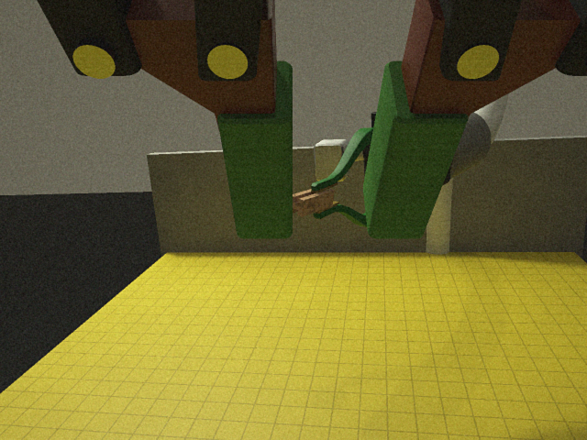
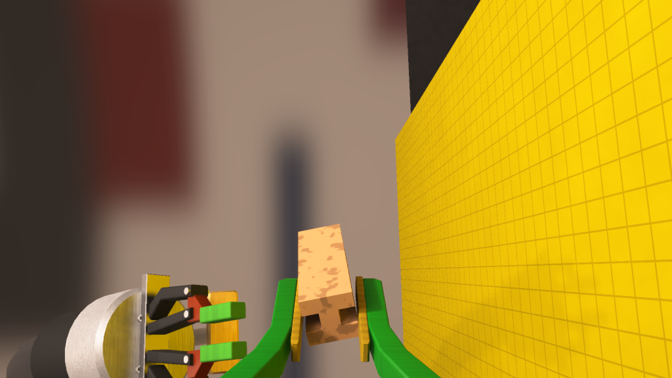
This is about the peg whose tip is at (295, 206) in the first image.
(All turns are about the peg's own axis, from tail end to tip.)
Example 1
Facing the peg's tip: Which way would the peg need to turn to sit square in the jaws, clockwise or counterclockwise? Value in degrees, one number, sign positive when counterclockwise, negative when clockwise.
+11

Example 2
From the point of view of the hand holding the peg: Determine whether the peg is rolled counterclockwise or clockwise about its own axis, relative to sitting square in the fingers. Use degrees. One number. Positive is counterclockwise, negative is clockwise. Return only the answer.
+11

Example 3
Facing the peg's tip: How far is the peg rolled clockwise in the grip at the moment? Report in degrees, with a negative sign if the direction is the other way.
+11

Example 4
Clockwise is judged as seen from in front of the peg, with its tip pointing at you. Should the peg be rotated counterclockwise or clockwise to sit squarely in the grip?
counterclockwise
